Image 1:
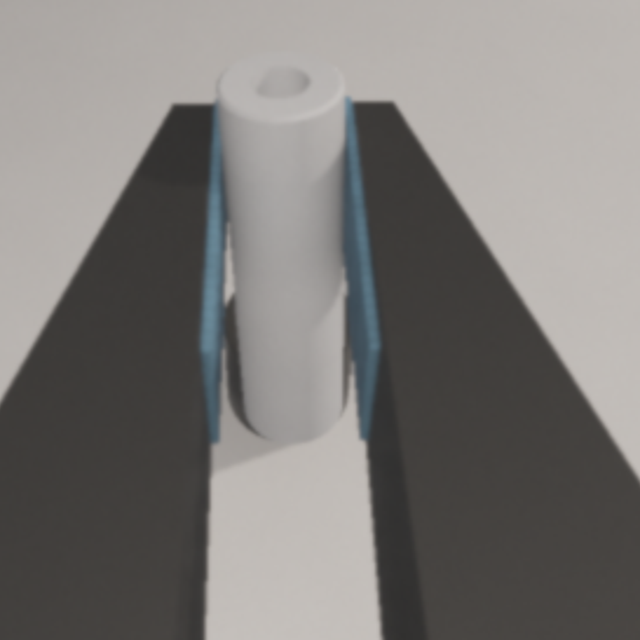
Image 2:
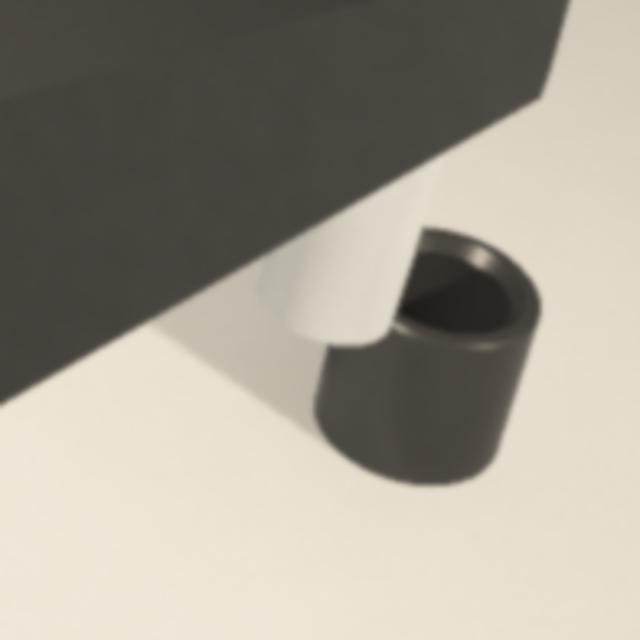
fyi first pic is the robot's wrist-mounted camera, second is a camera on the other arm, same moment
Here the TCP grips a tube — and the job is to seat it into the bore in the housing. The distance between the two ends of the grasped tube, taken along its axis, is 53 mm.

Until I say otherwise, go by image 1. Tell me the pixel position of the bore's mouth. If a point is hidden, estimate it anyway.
(288, 317)
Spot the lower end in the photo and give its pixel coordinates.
(293, 402)
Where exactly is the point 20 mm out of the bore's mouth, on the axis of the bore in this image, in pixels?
(289, 227)
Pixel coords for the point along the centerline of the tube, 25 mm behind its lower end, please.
(288, 273)
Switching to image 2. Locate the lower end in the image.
(323, 303)
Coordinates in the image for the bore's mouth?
(446, 283)
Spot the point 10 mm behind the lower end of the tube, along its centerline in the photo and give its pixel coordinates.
(350, 219)
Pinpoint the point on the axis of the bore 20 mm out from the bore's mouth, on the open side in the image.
(492, 121)
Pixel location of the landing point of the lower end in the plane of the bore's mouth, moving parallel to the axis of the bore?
(321, 312)
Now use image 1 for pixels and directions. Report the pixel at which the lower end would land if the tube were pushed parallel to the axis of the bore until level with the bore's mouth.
(293, 406)
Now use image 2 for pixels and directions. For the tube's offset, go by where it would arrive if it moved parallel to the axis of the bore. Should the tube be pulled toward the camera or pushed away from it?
pushed
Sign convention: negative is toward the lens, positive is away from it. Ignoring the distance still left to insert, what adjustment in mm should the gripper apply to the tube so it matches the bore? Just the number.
11
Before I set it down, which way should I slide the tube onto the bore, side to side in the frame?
Right
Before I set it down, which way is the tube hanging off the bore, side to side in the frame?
Left
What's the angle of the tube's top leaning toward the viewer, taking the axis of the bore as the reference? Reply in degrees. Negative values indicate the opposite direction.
-5
